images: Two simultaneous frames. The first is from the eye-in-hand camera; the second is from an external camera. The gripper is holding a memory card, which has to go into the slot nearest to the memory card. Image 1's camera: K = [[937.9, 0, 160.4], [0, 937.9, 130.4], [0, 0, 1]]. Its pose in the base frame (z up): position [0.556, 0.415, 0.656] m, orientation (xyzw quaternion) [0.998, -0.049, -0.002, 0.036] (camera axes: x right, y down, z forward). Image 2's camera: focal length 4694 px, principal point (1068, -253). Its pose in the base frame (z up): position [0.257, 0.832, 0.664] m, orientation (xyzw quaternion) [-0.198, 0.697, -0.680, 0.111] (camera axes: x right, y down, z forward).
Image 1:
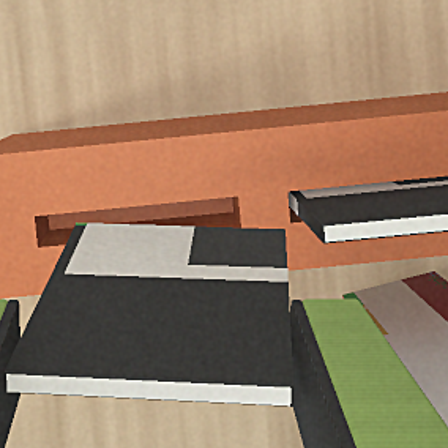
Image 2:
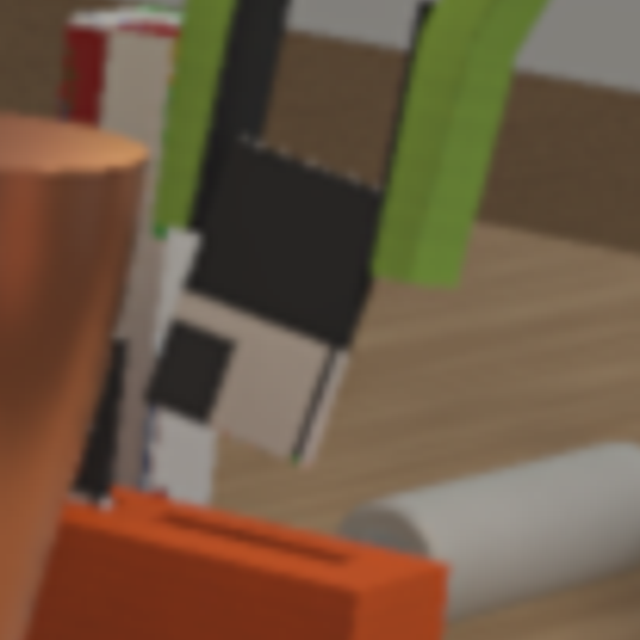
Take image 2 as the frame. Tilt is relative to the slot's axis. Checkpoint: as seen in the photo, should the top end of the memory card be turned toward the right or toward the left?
left
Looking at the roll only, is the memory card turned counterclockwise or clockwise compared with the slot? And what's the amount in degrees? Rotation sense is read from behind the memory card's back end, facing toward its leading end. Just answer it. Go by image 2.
Clockwise, 6°
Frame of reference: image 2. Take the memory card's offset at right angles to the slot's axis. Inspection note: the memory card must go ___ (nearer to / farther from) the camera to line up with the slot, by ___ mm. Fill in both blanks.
Nearer to, 2.9 mm
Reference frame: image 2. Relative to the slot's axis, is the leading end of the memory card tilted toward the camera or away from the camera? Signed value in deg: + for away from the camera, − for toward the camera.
-6
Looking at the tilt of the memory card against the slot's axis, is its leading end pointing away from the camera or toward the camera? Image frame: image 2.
Toward
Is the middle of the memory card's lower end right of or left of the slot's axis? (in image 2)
Left
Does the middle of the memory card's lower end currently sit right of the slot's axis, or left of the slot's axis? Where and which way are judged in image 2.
Left
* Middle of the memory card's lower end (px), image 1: (179, 233)
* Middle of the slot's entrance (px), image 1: (137, 222)
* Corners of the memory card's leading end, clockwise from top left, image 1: (76, 222), (285, 228), (284, 245), (77, 238)
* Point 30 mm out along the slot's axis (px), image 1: (130, 275)
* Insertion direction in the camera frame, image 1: [0.00, -0.07, 1.00]
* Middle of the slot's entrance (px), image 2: (251, 538)
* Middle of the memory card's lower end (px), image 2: (224, 434)
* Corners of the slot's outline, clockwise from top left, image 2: (146, 518), (168, 513), (358, 558), (337, 564)
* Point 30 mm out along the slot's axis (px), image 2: (280, 277)
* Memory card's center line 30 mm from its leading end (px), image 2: (313, 182)
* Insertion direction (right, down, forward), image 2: [-0.11, 0.99, 0.05]
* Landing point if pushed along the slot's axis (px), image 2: (214, 529)
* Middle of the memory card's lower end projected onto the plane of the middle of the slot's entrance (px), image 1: (178, 217)
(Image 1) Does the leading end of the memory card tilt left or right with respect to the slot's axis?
Right
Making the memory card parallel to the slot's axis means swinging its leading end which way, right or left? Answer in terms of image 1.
Left
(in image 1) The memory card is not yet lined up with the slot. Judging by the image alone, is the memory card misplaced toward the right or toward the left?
Toward the right
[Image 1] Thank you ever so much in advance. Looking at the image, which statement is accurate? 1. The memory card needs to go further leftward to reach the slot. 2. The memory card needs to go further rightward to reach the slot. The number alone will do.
1
